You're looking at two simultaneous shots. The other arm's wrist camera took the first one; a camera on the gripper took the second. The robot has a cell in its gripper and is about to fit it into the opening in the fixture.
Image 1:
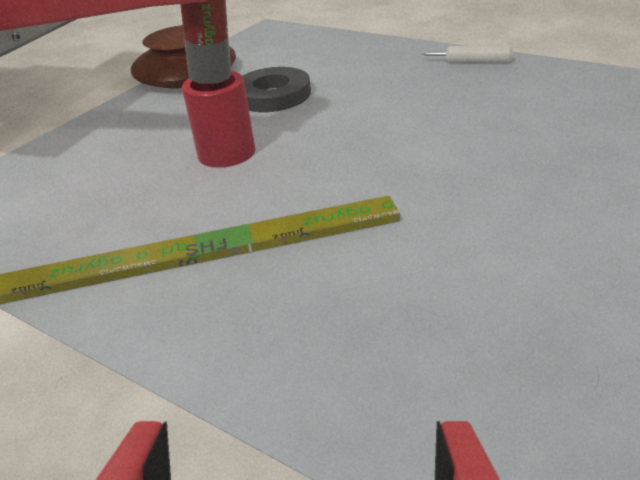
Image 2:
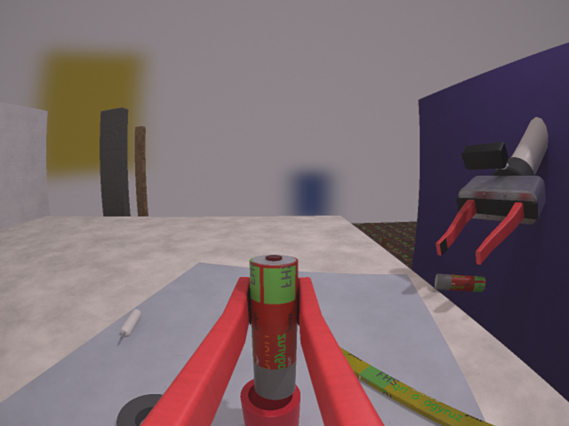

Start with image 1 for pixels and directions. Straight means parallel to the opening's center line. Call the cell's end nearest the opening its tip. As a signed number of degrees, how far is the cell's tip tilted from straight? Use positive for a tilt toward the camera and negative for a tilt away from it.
-4°

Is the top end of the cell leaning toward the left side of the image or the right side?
Right side

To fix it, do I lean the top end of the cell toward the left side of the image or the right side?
Left side

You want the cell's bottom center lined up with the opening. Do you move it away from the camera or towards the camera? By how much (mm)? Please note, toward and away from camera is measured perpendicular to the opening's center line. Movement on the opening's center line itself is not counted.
away, 3 mm

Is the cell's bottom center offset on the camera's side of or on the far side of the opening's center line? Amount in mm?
camera's side, 3 mm

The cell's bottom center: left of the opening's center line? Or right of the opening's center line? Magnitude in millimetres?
left, 1 mm

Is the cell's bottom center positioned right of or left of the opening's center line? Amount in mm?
left, 1 mm

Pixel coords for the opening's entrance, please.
(212, 81)

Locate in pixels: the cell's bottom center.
(209, 75)

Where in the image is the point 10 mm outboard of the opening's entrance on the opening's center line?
(208, 62)

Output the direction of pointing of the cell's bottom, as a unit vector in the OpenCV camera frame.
[-0.02, 0.77, 0.63]

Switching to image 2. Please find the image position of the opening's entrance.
(270, 394)

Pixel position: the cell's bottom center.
(275, 387)

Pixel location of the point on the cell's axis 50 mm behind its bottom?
(274, 302)

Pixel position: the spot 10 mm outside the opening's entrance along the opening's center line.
(269, 381)

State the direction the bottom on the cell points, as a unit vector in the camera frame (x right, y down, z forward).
[0.00, 1.00, 0.03]

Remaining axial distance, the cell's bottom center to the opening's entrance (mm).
5 mm

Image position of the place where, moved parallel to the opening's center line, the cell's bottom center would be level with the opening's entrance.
(275, 393)

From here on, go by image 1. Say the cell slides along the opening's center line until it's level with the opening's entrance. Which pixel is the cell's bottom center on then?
(211, 84)

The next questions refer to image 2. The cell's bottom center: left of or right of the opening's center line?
right

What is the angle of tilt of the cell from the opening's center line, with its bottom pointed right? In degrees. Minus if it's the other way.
-1
